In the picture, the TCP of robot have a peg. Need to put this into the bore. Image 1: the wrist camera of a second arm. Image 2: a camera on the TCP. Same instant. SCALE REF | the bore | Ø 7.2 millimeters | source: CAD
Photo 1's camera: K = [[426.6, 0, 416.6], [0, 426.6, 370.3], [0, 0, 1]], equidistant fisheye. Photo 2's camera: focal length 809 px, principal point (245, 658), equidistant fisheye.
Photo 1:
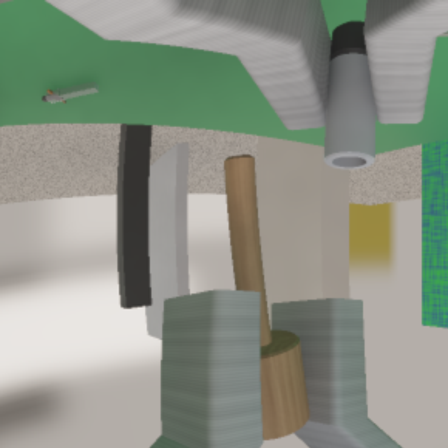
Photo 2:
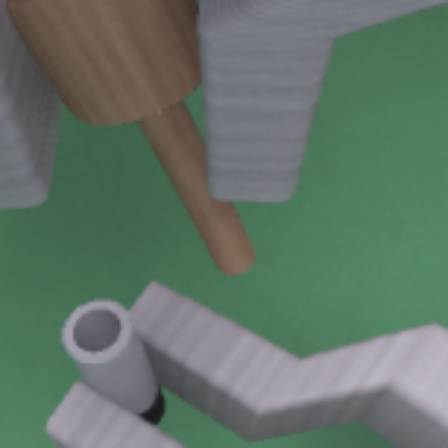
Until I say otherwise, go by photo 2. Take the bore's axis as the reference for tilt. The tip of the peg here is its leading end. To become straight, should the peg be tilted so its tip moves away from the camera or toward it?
It should be tilted so its tip moves away from the camera.
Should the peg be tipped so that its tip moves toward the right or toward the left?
Its tip should move toward the left.
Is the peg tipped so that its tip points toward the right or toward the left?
Its tip points toward the right.
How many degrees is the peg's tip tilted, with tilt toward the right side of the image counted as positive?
10°
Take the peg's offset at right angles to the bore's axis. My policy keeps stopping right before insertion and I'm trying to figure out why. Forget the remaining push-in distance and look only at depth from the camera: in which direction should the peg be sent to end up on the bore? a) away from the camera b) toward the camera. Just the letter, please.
b
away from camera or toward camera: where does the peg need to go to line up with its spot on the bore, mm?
toward camera, 4.0 mm
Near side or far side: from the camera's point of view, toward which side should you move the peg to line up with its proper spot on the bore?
Near side
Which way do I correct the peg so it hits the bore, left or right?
left
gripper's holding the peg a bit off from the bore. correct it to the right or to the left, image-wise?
to the left
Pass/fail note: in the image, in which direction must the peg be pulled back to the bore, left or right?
Left
